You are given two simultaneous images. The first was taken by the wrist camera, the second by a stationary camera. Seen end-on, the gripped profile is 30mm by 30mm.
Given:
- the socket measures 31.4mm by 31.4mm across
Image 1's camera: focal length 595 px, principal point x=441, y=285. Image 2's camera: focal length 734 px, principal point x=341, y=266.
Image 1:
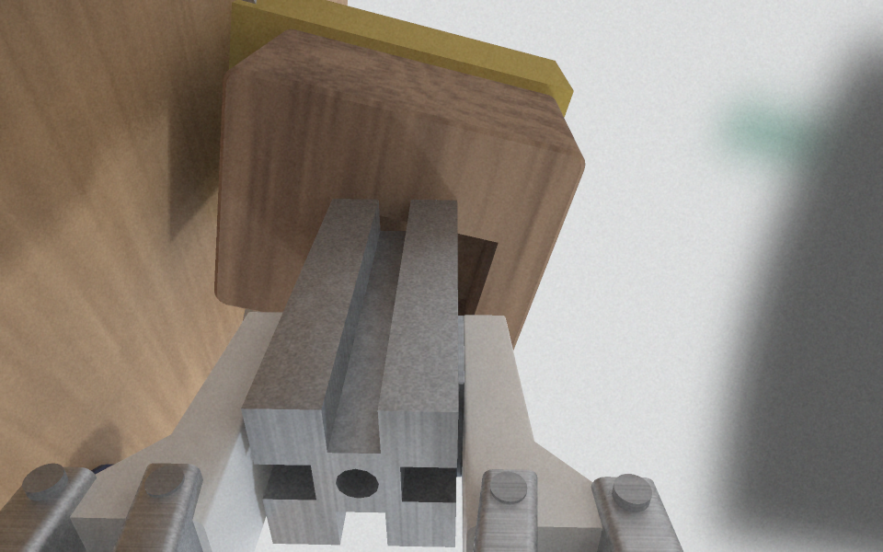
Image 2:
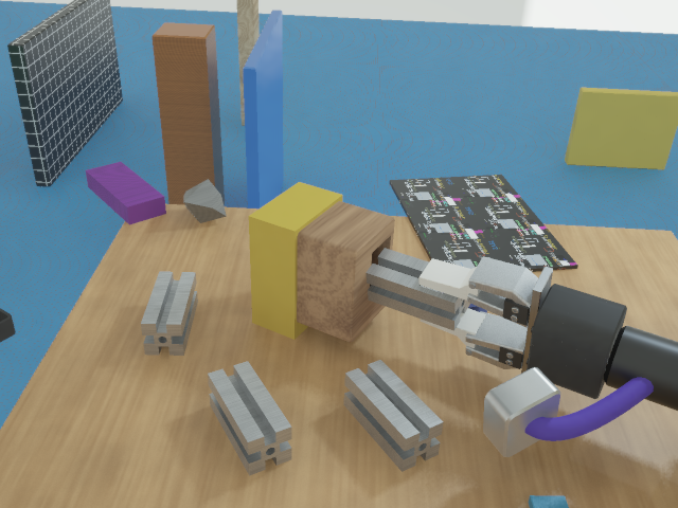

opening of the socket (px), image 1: x=423, y=281
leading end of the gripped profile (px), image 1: x=397, y=254
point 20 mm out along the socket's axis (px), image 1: x=418, y=326
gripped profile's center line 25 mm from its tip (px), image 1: x=387, y=309
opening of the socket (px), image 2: x=380, y=261
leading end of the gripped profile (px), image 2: x=376, y=274
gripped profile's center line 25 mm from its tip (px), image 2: x=405, y=283
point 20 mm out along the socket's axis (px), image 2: x=403, y=268
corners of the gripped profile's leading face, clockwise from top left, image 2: x=384, y=247, x=386, y=275, x=368, y=300, x=365, y=272
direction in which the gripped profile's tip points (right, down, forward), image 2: [-0.86, -0.30, 0.41]
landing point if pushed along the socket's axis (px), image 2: x=375, y=273
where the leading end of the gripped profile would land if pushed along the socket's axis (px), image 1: x=397, y=253
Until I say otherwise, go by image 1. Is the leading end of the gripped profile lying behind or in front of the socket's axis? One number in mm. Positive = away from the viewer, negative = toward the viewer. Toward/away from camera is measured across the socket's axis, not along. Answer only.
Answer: -7.1
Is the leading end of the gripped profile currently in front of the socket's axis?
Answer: yes
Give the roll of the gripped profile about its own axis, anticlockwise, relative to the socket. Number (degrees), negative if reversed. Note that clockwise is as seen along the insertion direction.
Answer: 13.4
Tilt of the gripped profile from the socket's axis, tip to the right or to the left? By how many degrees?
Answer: 0.4° left
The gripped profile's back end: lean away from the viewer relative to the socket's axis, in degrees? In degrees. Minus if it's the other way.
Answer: -0.6
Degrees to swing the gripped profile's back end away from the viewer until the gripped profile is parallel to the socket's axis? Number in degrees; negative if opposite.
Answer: 0.6
